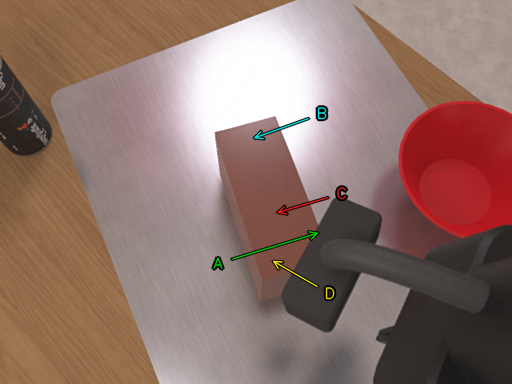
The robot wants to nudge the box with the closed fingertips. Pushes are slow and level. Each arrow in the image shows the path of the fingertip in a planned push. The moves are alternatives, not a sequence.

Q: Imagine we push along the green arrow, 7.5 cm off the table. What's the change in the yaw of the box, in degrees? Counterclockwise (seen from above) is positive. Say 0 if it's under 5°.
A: 43

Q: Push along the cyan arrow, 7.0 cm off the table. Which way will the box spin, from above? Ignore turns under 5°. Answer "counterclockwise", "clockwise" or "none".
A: counterclockwise
